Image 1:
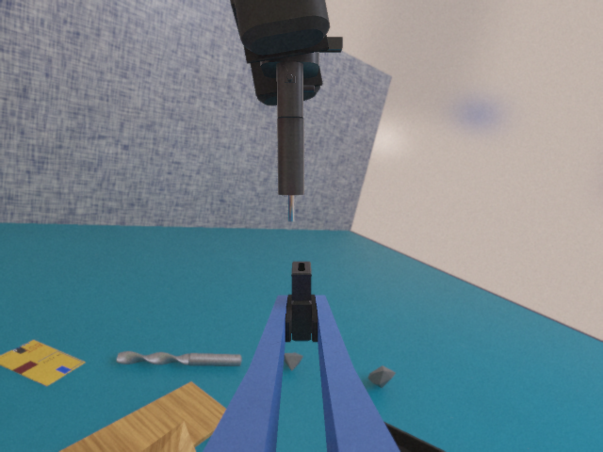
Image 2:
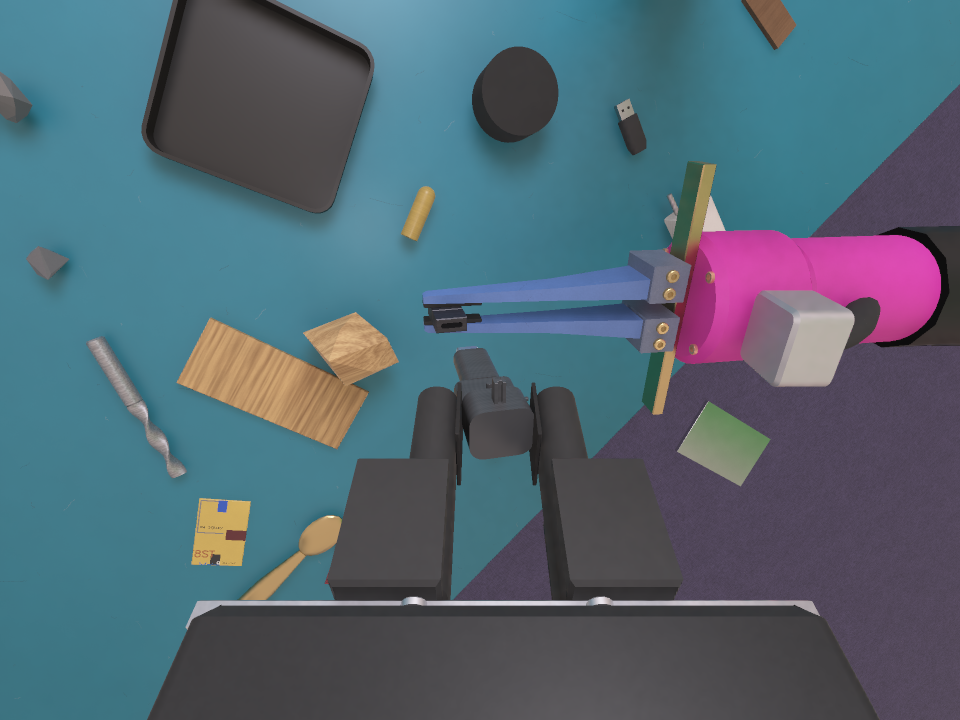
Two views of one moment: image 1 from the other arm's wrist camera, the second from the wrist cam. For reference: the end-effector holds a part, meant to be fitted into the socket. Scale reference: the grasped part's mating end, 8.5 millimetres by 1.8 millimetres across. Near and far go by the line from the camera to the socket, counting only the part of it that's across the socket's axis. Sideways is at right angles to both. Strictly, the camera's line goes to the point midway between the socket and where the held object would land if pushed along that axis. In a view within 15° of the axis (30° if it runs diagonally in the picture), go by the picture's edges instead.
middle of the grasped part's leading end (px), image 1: (291, 219)
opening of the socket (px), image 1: (301, 266)
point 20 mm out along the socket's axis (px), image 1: (301, 206)
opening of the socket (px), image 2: (451, 325)
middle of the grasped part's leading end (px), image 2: (466, 348)
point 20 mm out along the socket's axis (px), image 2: (462, 345)
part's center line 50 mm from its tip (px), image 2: (496, 420)
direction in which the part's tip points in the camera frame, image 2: [-0.20, -0.45, 0.87]
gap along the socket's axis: 16.3 mm
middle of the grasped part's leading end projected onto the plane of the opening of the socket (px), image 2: (458, 331)
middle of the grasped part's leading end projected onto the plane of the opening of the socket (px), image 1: (291, 269)
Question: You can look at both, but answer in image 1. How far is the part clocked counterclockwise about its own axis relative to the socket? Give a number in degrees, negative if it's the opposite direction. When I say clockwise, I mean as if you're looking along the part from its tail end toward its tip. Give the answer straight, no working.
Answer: 1
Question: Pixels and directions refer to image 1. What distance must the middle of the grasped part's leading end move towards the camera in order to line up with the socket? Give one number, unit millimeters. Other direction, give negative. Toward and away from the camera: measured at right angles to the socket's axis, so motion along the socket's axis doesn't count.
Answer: -2.6
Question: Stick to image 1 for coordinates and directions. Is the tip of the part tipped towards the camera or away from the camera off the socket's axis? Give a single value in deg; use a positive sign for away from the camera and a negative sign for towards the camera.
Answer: -2
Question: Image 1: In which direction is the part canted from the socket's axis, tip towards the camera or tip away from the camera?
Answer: towards
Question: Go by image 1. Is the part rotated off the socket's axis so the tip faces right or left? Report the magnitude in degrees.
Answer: 0 degrees
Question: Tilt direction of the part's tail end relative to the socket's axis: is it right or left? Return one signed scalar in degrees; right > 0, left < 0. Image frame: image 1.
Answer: 0
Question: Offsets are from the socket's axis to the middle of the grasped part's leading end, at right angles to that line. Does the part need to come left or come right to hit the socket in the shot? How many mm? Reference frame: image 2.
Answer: Left, 1.1 mm
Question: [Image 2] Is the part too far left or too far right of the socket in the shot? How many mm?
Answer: Right, 1.1 mm
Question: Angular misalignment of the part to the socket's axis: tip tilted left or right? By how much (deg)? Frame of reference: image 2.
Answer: right, 2 degrees
